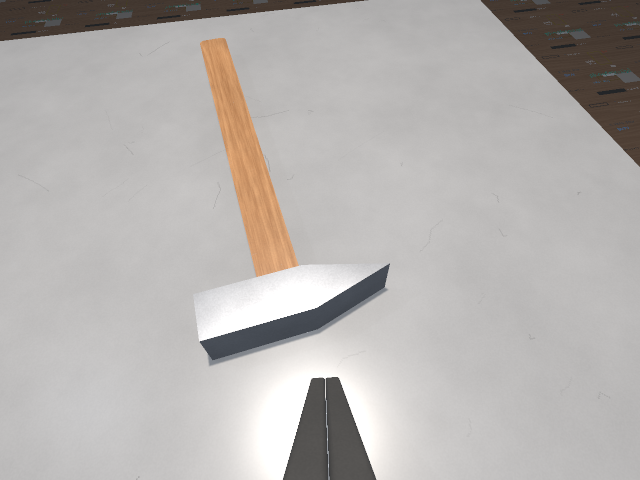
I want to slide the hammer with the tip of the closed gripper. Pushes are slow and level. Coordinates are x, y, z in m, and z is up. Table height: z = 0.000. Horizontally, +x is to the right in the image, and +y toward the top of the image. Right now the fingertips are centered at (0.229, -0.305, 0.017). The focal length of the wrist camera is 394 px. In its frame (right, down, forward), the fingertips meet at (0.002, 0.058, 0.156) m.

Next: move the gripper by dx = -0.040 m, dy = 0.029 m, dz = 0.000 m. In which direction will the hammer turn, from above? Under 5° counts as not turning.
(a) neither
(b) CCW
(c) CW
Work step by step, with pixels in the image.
The push goes from (325, 386) to (233, 318).
In the image, it goes mostly left.
The center of mass is at (272, 273). Projected to the push's height, it's at (270, 267).
The push's line passes below the center of mass.
Pushing left, below the center of mass, turns it clockwise.
Answer: c
